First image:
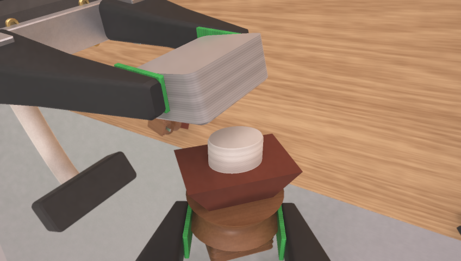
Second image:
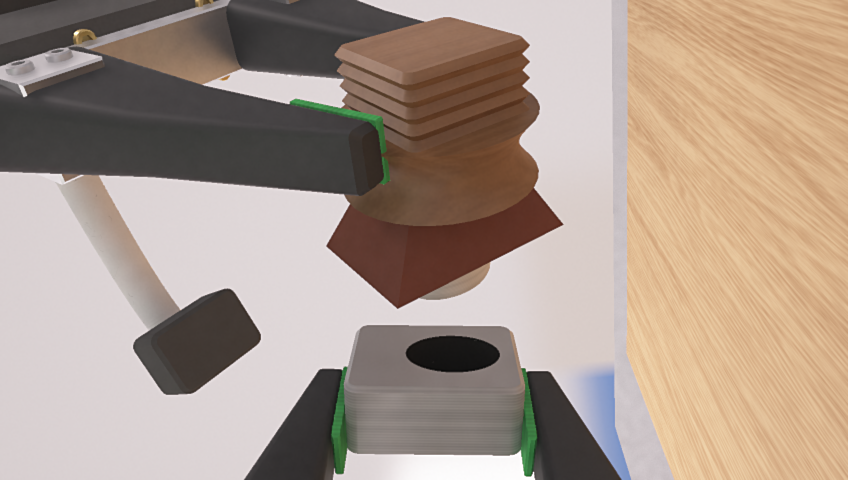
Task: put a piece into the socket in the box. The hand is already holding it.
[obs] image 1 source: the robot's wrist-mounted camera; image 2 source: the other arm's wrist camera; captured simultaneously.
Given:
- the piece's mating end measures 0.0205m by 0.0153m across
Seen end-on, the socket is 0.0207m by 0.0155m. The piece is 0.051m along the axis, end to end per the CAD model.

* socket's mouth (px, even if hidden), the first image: (217, 92)
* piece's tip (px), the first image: (235, 136)
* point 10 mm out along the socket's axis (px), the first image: (223, 118)
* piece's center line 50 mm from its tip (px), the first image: (234, 235)
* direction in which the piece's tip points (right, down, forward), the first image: [0.00, -0.86, -0.52]
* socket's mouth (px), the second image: (452, 353)
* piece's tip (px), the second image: (447, 275)
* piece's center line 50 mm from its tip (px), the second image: (430, 45)
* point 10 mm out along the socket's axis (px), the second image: (453, 312)
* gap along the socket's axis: 16 mm
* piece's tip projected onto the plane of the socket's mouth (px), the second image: (446, 342)
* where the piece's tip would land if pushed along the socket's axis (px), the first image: (225, 94)

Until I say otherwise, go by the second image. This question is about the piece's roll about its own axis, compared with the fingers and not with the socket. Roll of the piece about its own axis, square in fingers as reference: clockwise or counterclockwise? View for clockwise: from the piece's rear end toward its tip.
clockwise

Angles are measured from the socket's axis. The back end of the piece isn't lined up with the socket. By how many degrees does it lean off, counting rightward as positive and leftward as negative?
-4°

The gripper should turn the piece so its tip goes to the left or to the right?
So the tip goes to the left.

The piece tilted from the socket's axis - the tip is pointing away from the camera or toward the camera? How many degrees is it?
away, 12°

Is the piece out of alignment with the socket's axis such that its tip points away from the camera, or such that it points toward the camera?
away

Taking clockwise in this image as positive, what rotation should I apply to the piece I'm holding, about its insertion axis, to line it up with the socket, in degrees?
+36°

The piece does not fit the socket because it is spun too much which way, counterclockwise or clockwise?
counterclockwise

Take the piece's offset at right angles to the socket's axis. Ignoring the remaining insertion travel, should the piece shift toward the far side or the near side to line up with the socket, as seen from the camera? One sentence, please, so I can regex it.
It should shift toward the near side.

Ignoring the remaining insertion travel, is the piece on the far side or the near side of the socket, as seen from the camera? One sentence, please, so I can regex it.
It is on the far side.

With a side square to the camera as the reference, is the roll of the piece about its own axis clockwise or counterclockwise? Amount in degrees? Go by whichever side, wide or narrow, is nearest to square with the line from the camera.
counterclockwise, 35°
